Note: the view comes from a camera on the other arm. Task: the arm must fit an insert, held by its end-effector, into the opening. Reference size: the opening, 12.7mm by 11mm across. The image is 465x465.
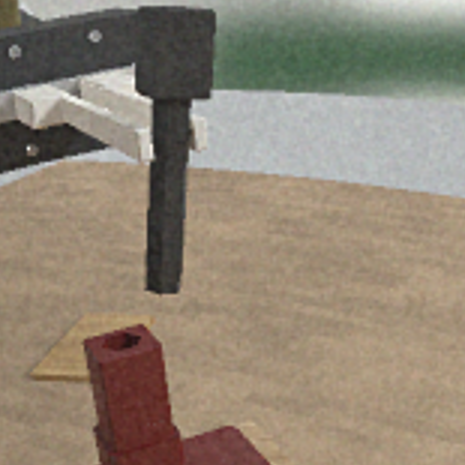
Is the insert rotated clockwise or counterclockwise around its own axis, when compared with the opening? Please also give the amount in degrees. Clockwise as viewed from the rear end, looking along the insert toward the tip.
Hard to tell from this view: probably between 29.0° clockwise and 7.0° counterclockwise. A closer look or another angle would help.

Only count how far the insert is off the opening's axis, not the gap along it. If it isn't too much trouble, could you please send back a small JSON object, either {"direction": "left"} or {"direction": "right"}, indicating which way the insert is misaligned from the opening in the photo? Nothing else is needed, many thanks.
{"direction": "right"}

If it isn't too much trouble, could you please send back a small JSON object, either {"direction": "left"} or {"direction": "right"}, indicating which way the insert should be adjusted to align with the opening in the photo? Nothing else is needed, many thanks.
{"direction": "left"}

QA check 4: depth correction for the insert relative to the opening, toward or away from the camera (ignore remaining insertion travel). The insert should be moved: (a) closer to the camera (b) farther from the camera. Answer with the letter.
a

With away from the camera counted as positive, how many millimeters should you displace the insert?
-5 mm

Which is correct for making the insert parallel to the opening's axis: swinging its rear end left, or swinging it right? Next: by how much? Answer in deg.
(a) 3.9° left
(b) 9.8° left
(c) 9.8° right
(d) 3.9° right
b

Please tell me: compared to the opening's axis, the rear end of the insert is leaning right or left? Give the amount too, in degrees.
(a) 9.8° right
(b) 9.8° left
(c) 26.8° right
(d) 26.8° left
a
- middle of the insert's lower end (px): (163, 288)
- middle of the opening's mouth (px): (121, 341)
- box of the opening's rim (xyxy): [102, 333, 140, 351]
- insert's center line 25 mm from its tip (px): (166, 208)
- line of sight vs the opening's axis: 64.5°
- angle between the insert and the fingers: 91.0°
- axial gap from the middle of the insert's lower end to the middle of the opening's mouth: 13 mm
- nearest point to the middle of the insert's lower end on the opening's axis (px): (114, 302)
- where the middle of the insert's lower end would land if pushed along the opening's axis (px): (168, 328)
